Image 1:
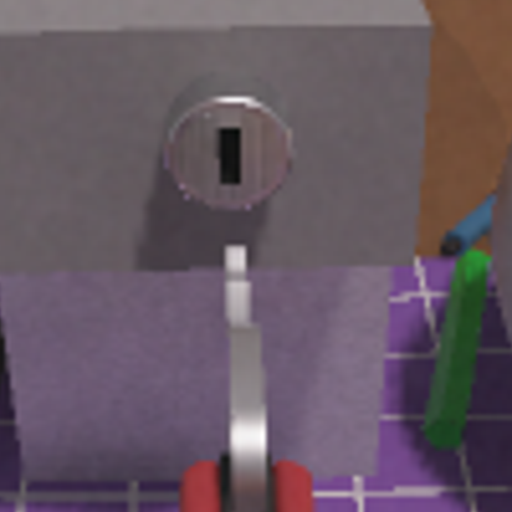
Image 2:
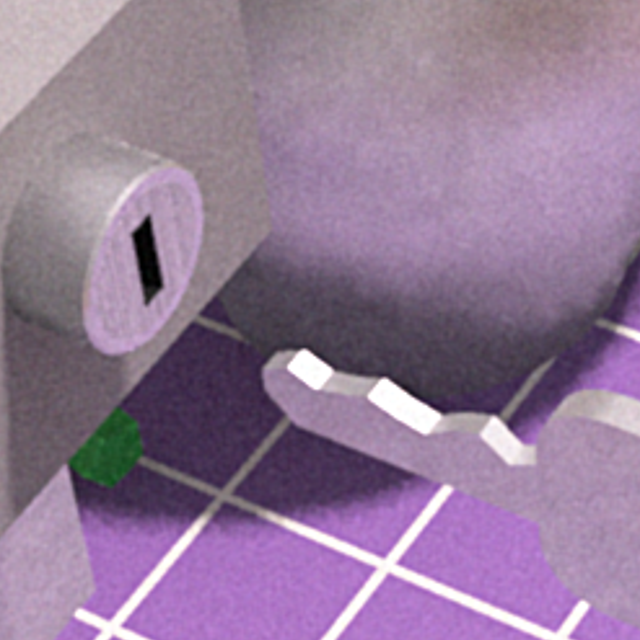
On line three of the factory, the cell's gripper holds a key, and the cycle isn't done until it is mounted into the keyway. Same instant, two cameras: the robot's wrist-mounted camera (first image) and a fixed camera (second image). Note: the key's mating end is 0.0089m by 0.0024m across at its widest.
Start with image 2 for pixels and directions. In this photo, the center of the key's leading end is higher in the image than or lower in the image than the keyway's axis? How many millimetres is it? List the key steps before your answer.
Tip at (271, 371), keyway at (147, 260)
Gap along the axis ≈ 11.8 mm
Pushed straight in, it lands at (163, 328)
Its miss has a component of 56.8 px toward the bottom of the picture
Scale that way ≈ 11.05 px/mm
Offset = 56.8 / 11.05 = 5.1 mm
Final answer: lower, 5.1 mm
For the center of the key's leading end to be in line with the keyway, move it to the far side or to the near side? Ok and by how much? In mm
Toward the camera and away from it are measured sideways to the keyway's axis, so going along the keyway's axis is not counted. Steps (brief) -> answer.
Image 2: tip at (271, 371), keyway at (147, 260)
Image 1: tip at (235, 254), keyway at (229, 156)
Let g be the gap along the axis, d the offset away from image 2's camera, and s the offset downward in image 2
s ≈ 5.1 mm
In image 2 it looks 13.9 mm out along the axis: 0.87 g + 0.49 d - 0.01 s = 13.9
In image 1 it looks 0.3 mm across the axis (right is positive): 0.59 d - 0.81 s = 0.3
Solving: g = 11.8 mm, d = 7.5 mm
Final answer: near side, 7.5 mm
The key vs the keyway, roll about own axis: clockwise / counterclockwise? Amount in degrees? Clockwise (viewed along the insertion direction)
clockwise, 1 deg
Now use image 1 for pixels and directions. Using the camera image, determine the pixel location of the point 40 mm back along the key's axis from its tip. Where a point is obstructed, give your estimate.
(243, 451)
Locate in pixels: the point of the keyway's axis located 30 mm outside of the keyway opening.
(234, 274)
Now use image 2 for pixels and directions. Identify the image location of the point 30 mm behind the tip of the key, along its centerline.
(562, 487)
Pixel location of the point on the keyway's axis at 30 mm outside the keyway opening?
(435, 372)
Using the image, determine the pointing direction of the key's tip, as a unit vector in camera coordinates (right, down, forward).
[-0.85, -0.34, 0.40]
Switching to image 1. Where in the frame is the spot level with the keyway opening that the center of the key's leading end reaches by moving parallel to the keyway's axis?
(233, 210)
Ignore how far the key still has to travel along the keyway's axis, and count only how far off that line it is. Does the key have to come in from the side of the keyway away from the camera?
Yes
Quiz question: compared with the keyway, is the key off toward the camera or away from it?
Away from it
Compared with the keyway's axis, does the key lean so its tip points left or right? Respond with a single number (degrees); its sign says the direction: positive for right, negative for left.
0
